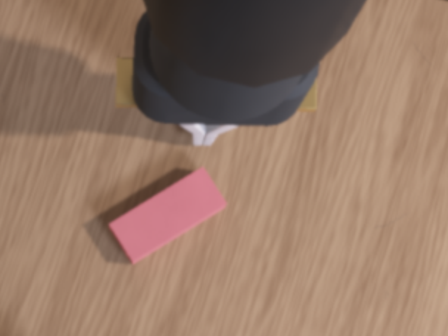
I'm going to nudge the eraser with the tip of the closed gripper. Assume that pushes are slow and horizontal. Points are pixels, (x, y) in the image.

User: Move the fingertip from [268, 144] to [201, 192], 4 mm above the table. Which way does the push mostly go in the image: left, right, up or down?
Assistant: left

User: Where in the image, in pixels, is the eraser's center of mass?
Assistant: [167, 216]

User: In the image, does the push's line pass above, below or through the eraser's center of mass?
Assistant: Through it

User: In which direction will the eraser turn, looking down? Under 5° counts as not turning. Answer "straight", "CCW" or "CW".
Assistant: straight
